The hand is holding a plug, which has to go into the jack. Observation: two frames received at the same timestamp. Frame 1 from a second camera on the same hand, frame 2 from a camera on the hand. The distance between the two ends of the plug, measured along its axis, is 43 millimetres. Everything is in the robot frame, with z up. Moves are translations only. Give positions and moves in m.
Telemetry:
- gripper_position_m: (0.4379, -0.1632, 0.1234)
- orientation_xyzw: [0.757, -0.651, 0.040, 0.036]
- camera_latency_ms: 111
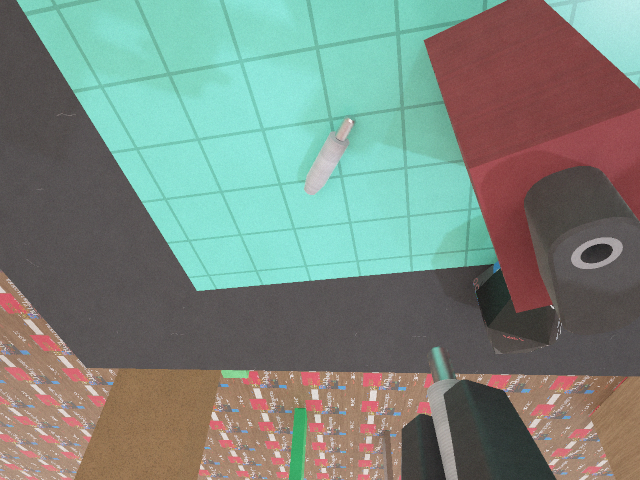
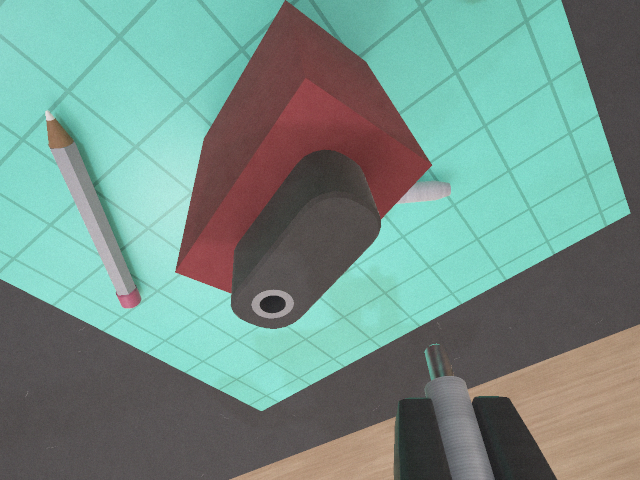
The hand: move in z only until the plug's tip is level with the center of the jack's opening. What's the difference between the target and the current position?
(0.0000, 0.0000, -0.0075)

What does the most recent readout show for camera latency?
111 ms
